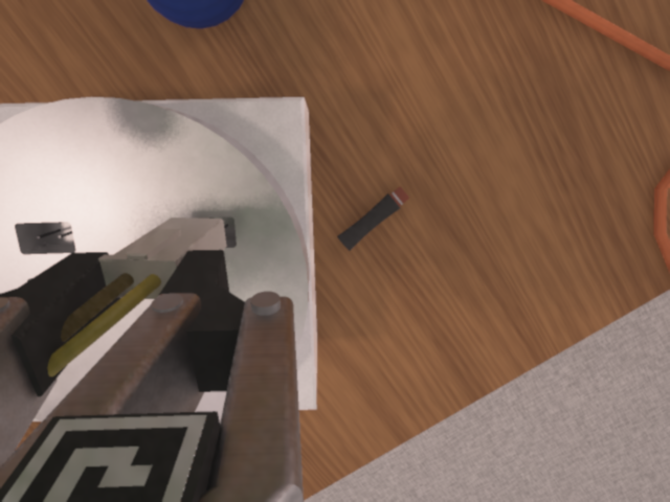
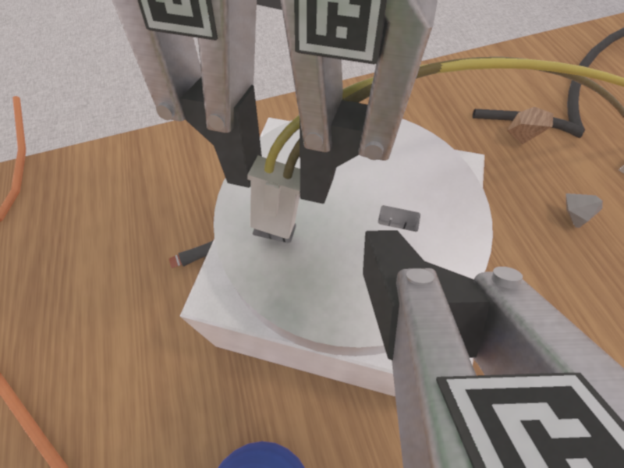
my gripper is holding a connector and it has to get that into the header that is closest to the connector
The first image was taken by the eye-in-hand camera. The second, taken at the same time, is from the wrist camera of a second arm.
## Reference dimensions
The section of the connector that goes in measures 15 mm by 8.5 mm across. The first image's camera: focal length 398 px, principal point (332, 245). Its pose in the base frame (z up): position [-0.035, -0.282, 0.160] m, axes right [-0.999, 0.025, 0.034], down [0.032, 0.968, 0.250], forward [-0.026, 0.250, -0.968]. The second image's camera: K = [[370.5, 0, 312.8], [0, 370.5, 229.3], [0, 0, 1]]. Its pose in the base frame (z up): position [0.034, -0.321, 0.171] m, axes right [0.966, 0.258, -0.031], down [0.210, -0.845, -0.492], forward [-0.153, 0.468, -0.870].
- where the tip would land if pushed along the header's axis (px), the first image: (205, 227)
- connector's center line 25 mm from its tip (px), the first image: (148, 273)
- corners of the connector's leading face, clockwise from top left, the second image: (257, 210), (295, 222), (288, 239), (249, 227)
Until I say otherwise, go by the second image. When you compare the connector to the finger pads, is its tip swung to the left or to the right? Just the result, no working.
left
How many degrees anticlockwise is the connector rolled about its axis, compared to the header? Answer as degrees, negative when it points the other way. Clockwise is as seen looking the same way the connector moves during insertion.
-1
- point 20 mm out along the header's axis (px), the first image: (185, 251)
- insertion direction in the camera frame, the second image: [0.03, 0.49, 0.87]
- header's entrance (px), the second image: (274, 229)
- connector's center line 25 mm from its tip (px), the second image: (277, 179)
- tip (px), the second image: (272, 224)
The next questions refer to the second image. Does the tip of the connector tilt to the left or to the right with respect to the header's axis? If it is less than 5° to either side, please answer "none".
left
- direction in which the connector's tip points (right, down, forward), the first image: [0.12, -0.38, 0.92]
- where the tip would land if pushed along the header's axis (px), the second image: (274, 233)
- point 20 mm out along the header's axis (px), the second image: (267, 200)
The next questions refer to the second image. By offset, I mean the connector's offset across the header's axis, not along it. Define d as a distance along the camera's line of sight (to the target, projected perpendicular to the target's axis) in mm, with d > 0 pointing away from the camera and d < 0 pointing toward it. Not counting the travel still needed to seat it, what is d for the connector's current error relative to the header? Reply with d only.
-2
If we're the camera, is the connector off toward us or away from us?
toward us
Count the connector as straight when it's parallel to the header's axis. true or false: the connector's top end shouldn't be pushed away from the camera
true
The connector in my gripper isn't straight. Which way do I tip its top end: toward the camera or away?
Toward the camera.
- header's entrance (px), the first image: (208, 233)
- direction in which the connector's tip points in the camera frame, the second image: [-0.15, 0.56, 0.81]
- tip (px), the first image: (198, 232)
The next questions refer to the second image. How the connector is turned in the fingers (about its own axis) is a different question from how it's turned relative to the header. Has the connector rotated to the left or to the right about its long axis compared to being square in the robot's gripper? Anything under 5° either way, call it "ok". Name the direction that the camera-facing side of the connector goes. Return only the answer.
ok
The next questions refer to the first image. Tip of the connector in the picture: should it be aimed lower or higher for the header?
lower
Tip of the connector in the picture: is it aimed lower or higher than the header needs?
higher
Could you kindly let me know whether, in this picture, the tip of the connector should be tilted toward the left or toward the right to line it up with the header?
The tip should be tilted toward the left.
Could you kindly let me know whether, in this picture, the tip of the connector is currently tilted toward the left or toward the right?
The tip is tilted toward the right.
